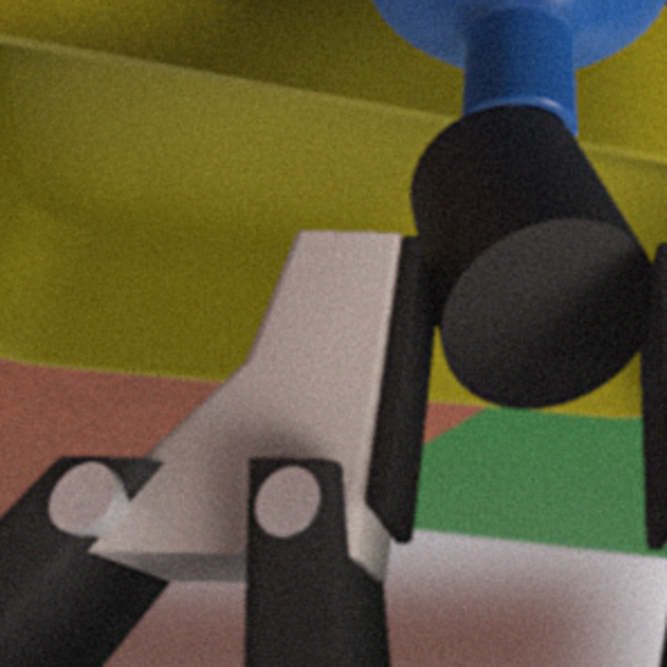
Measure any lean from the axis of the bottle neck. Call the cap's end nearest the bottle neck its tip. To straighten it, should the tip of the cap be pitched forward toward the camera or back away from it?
The tip should be pitched forward toward the camera.
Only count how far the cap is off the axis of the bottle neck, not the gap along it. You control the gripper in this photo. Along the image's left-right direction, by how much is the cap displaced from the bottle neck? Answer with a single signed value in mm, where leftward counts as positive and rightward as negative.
+2.4 mm
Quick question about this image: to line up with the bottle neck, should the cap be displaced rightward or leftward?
It should be displaced rightward.
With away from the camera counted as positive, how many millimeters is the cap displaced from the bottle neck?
-3.0 mm
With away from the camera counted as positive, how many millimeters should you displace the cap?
3.0 mm
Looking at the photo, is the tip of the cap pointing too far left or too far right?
It's pointing too far left.
